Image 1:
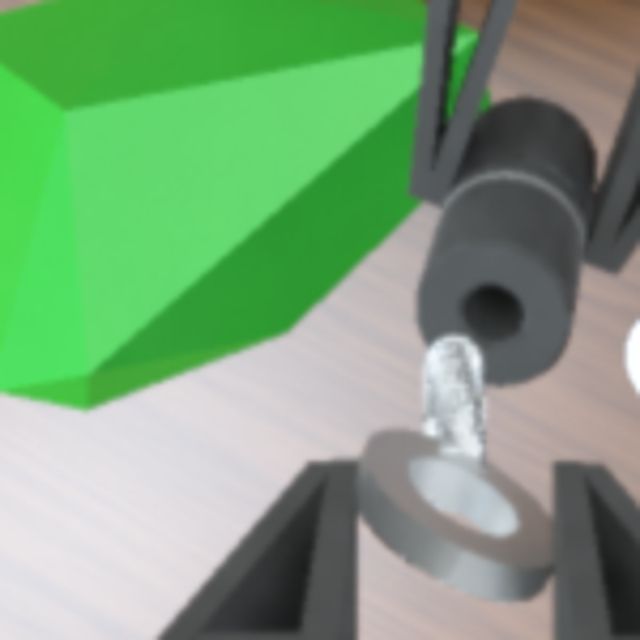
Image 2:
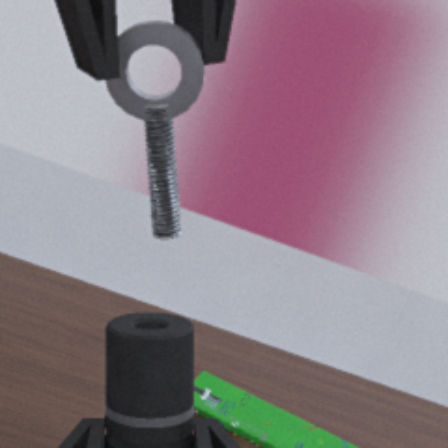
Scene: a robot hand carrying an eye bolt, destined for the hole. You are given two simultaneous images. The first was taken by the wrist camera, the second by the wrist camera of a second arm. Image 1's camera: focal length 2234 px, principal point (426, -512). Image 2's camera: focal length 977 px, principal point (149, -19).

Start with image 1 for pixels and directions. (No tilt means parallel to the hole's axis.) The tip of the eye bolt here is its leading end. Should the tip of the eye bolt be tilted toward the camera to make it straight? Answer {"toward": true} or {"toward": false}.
{"toward": true}

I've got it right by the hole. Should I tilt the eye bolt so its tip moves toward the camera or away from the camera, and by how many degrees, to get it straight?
Tip toward the camera, 10°

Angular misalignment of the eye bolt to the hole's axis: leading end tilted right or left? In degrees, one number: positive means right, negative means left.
-6

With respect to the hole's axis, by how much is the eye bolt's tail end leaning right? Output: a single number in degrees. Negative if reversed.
6

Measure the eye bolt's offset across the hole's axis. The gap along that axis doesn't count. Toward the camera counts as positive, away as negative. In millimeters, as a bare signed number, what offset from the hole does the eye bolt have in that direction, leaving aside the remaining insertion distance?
3

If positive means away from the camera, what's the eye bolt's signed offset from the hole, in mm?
-3 mm
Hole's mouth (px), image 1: (492, 316)
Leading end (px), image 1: (454, 363)
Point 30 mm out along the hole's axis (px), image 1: (432, 574)
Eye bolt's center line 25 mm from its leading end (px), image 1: (454, 541)
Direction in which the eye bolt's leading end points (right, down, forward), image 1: [0.01, -0.01, 1.00]
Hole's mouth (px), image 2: (150, 323)
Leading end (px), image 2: (167, 234)
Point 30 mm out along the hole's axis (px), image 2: (151, 95)
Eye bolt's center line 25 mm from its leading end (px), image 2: (152, 45)
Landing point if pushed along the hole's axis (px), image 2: (166, 329)
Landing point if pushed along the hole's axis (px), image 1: (477, 273)

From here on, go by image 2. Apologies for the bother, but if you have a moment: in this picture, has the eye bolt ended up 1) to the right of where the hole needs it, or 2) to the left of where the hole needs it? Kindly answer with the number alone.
1

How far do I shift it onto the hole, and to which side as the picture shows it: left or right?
2 mm to the left

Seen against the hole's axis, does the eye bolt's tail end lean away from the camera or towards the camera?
Towards
